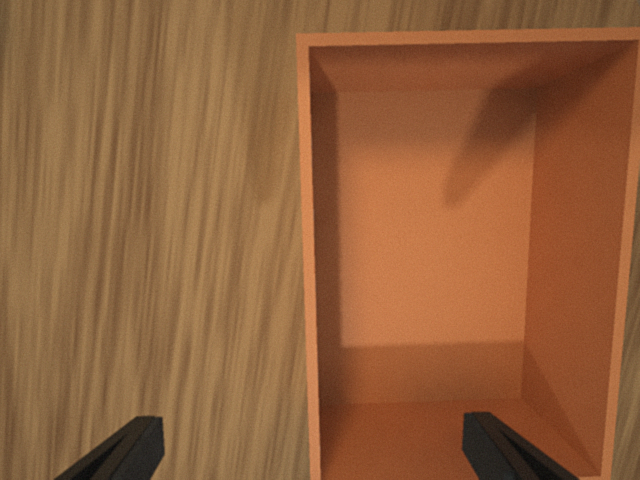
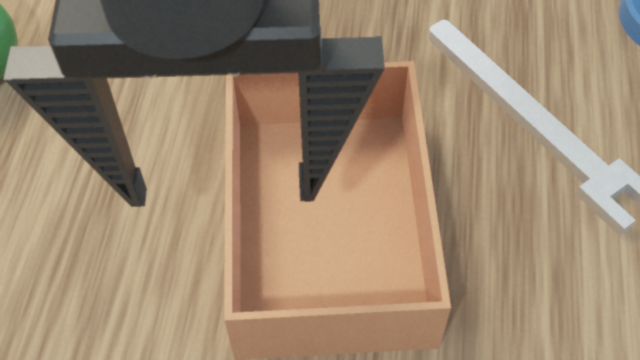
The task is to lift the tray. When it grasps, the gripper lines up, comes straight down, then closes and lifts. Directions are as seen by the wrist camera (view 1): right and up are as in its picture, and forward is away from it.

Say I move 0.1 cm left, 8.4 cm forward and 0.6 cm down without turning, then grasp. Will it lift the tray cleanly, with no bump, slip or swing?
Yes
